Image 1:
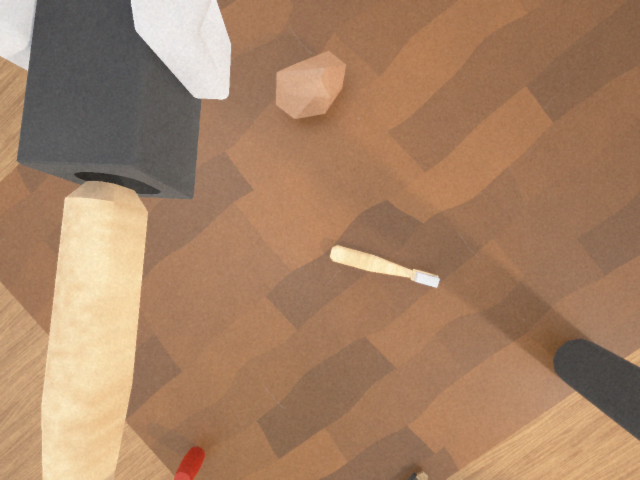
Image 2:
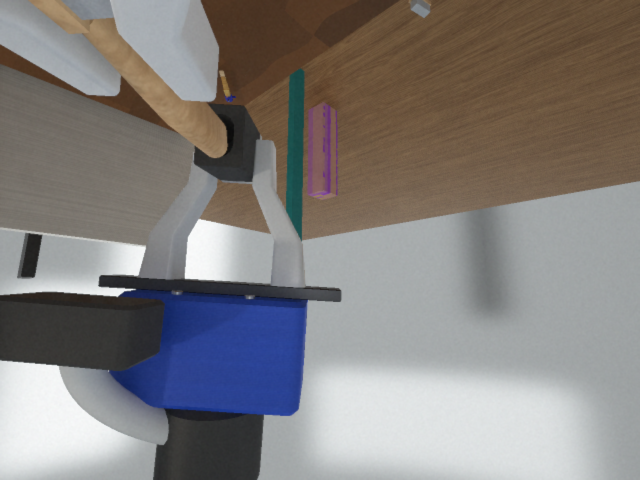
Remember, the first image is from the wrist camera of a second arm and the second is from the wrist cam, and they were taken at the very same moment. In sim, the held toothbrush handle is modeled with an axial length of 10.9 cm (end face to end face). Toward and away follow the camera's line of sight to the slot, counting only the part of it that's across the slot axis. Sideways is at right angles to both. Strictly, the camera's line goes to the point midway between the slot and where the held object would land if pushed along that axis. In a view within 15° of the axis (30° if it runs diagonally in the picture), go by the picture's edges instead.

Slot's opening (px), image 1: (121, 184)
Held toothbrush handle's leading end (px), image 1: (111, 187)
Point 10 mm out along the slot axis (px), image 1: (116, 229)
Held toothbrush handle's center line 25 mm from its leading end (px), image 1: (99, 307)
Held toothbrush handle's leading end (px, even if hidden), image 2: (217, 141)
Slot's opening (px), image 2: (219, 135)
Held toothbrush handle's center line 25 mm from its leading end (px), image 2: (196, 120)
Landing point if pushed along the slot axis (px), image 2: (218, 142)
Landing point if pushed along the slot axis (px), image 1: (112, 180)
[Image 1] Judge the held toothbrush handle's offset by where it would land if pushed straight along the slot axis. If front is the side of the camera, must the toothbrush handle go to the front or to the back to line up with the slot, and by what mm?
To the back, 2.8 mm.
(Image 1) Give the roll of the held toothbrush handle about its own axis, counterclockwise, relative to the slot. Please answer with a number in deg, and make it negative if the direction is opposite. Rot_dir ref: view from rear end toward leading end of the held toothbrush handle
8
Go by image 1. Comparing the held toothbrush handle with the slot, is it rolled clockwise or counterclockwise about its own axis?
Counterclockwise
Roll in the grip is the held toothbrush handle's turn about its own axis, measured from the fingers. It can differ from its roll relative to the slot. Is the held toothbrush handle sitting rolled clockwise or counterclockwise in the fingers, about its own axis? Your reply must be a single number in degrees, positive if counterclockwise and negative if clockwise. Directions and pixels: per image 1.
8
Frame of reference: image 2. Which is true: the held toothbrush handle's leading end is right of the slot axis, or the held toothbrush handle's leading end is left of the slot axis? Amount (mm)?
0.3 mm left
